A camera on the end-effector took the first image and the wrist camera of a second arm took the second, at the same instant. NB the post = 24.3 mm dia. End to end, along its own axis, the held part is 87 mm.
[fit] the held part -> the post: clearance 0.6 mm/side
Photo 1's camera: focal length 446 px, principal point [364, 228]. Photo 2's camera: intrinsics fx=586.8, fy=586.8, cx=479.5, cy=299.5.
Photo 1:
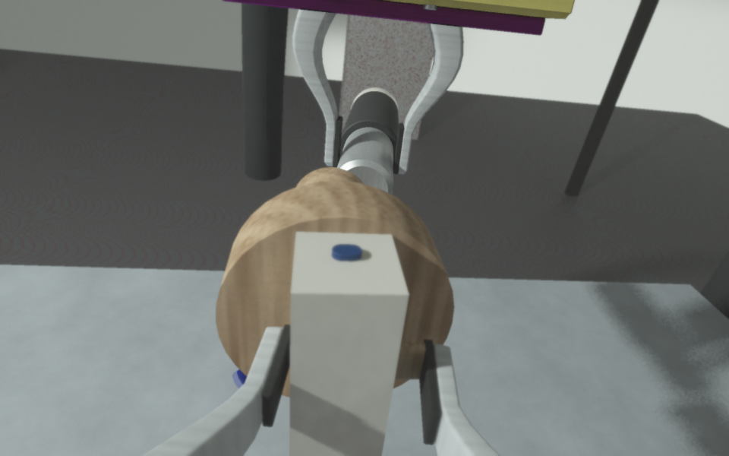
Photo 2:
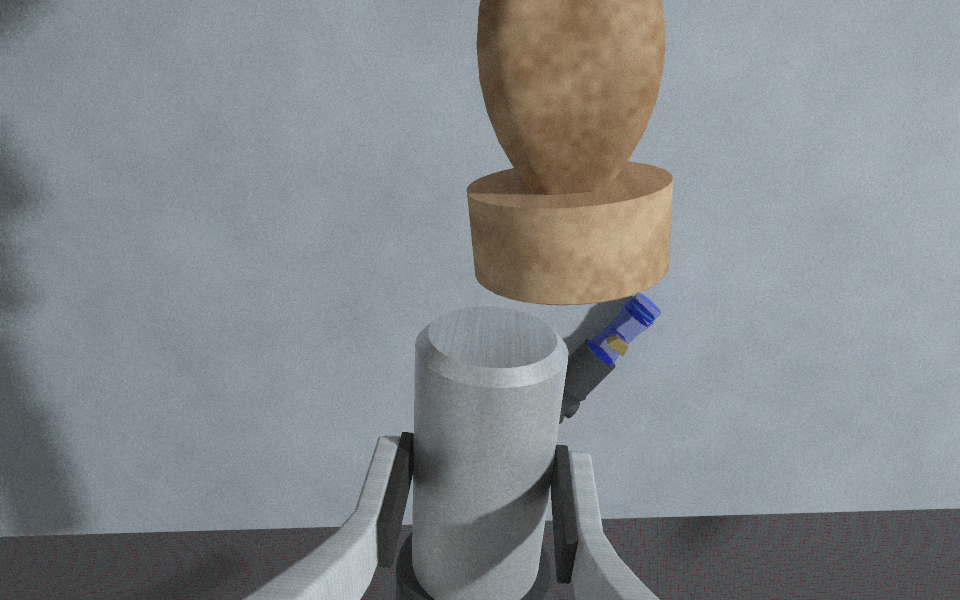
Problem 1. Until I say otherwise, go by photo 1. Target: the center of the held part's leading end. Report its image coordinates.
[331, 203]
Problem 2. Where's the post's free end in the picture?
[362, 190]
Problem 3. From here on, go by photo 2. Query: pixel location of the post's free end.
[492, 334]
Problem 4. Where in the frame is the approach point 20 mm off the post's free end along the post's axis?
[502, 211]
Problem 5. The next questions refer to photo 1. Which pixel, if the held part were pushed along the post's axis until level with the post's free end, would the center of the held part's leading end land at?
[334, 190]
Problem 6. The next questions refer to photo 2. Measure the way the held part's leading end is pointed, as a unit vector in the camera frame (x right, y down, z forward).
[0.09, 0.91, 0.40]
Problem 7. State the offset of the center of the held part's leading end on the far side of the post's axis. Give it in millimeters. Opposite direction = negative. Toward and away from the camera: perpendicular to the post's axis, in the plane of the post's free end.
2.0
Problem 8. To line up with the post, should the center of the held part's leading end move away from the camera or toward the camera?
Toward
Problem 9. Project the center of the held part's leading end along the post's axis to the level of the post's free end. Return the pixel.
[560, 335]
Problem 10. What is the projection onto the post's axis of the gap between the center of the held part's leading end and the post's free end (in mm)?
11.9 mm
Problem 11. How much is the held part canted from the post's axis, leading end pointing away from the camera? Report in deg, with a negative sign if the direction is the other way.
0
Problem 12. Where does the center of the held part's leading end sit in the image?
[569, 266]
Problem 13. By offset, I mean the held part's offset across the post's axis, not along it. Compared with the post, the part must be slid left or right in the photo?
Left
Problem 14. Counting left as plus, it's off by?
-10.6 mm
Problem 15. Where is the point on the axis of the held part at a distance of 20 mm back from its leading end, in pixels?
[565, 130]
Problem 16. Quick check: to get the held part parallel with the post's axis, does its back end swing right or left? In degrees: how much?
Right, 9°
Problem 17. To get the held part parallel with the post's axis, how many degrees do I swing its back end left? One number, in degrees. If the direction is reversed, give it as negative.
-9
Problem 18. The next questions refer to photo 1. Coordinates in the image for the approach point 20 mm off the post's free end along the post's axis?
[358, 212]
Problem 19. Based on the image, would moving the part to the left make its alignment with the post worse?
Yes
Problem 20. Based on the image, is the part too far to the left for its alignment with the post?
Yes
